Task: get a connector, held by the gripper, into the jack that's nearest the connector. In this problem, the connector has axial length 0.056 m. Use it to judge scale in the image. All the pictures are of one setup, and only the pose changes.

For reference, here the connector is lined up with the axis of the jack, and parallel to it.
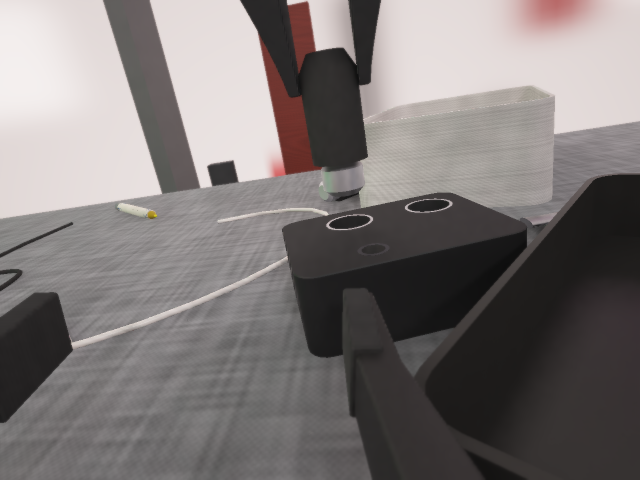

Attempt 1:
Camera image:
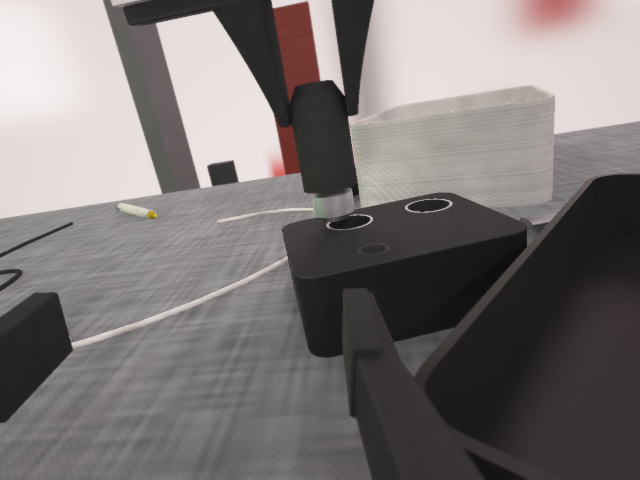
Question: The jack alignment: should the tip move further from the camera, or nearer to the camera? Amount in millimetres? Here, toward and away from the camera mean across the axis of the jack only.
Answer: 0 mm
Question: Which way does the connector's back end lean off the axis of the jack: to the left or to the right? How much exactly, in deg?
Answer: 0°
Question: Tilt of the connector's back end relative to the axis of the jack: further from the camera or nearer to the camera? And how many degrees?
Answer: further, 2°
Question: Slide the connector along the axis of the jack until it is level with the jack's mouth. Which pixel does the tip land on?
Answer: (336, 224)

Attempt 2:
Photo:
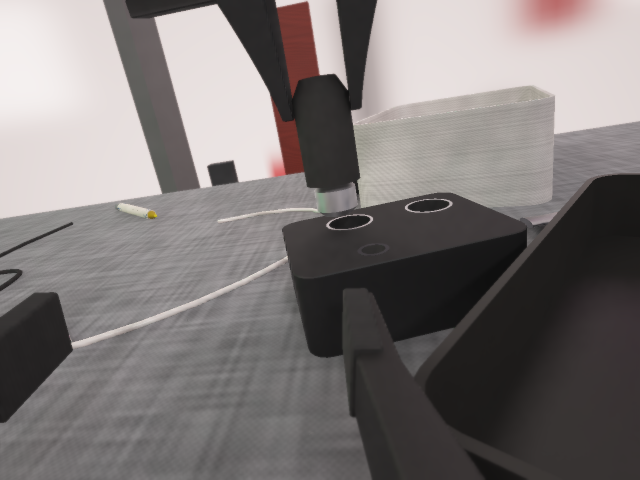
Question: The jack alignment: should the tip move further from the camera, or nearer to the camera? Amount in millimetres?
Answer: 0 mm
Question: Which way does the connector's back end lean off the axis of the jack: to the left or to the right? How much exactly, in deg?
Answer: 0°
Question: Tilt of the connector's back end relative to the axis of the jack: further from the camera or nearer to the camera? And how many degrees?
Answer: further, 2°
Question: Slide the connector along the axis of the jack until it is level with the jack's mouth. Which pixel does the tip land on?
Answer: (340, 223)

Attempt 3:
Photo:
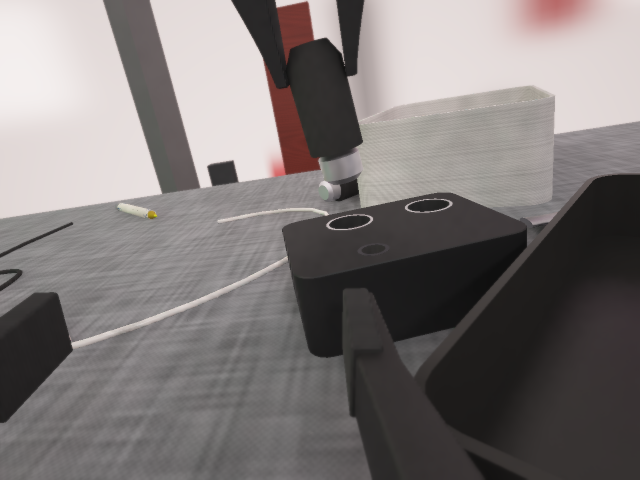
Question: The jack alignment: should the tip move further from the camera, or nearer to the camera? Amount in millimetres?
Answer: nearer, 5 mm
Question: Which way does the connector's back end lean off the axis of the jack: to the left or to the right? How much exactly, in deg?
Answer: left, 7°
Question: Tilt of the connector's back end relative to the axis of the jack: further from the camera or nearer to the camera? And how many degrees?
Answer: nearer, 3°
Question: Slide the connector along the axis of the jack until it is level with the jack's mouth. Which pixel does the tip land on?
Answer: (350, 218)

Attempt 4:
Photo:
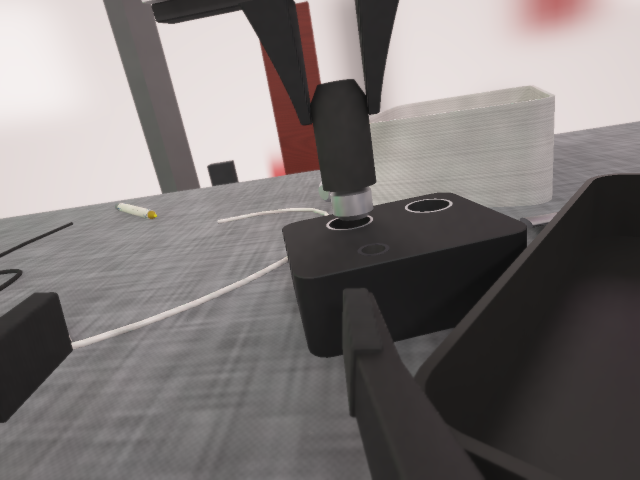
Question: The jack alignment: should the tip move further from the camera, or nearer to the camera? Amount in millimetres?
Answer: nearer, 1 mm
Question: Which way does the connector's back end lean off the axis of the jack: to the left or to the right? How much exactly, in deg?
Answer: 0°
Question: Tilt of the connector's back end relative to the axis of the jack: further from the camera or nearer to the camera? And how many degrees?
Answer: further, 3°
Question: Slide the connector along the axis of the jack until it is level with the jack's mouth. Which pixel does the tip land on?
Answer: (354, 220)
